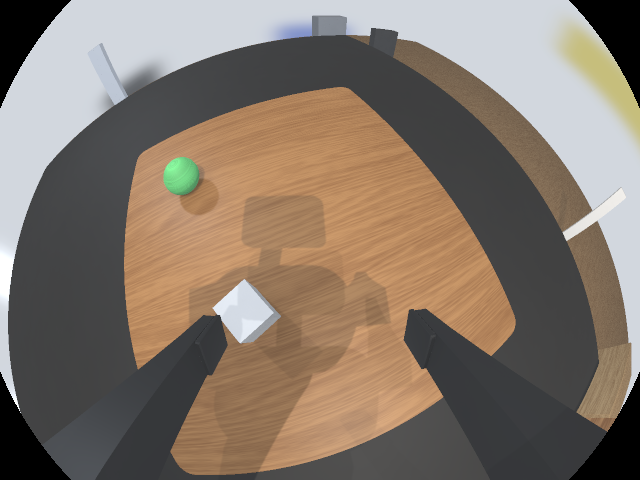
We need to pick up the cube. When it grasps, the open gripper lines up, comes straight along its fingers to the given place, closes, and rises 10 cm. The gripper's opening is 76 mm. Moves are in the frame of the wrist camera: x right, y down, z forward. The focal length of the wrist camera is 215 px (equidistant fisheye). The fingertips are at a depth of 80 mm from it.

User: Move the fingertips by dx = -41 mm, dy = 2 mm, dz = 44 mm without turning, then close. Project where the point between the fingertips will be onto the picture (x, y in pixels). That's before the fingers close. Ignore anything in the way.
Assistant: (250, 303)

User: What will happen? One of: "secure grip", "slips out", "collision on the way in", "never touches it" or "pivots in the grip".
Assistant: secure grip

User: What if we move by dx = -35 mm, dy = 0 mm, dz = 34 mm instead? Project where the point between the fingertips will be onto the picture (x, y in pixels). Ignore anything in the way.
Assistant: (254, 305)

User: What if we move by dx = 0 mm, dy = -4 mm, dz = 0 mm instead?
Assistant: (315, 324)
